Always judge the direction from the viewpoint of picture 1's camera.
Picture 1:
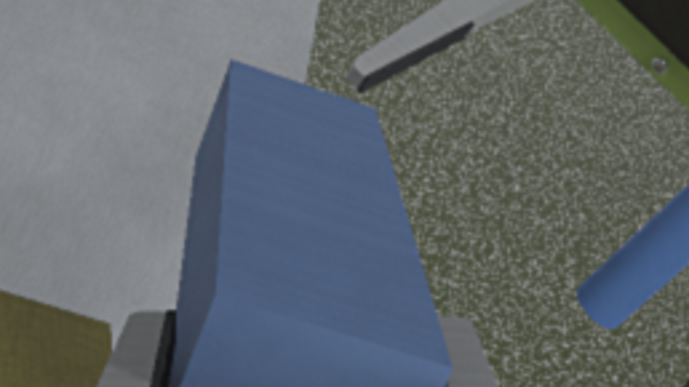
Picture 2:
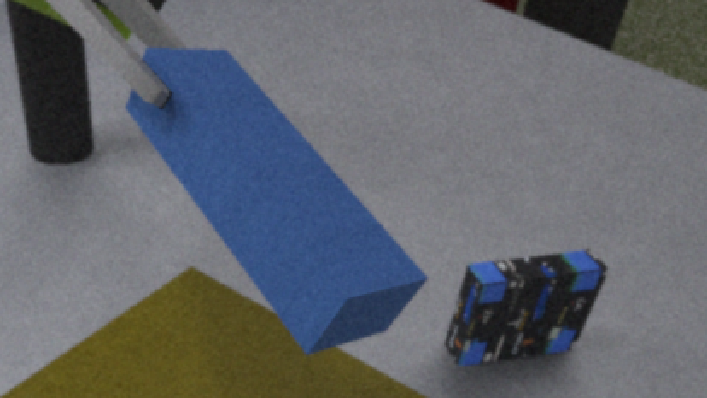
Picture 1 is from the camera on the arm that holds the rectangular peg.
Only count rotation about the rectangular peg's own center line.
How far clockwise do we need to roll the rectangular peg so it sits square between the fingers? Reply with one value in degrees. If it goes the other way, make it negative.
-19
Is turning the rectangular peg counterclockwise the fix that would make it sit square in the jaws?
yes
